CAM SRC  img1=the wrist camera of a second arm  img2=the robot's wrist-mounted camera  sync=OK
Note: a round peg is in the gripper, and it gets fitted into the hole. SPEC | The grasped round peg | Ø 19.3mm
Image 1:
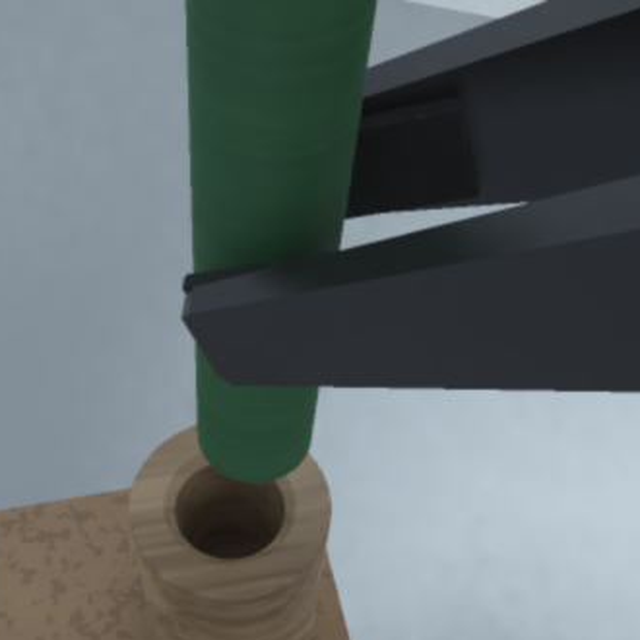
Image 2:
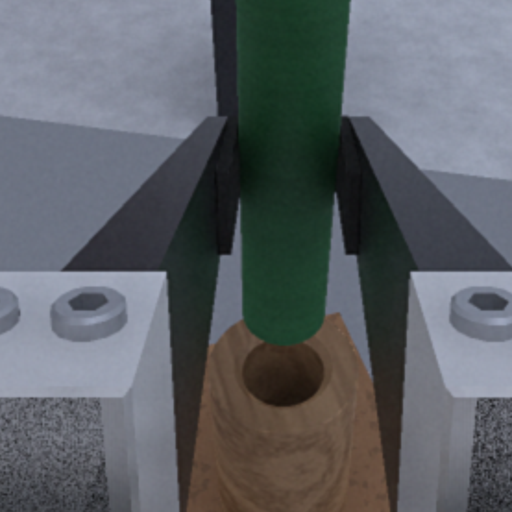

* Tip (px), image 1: [254, 433]
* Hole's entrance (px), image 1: [229, 504]
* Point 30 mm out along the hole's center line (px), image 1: [227, 421]
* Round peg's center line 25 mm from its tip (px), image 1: [259, 342]
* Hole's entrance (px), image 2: [283, 366]
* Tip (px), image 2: [283, 311]
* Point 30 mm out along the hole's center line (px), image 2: [283, 287]
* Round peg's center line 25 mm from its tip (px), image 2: [286, 236]
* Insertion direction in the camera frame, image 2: [0.00, 0.78, 0.63]
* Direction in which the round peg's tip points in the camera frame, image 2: [-0.02, 0.76, 0.65]
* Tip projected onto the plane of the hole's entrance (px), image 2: [283, 380]
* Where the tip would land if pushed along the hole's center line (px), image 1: [253, 506]
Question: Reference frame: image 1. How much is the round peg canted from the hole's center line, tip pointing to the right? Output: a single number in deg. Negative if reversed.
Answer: -1.2
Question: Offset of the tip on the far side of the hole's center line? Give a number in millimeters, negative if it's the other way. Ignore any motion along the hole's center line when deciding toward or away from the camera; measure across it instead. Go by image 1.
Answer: -0.4
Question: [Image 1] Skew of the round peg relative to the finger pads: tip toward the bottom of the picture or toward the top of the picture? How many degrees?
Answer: 1.3 degrees down
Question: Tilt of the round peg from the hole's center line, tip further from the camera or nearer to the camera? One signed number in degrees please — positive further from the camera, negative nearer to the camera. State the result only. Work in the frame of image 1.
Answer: -1.0
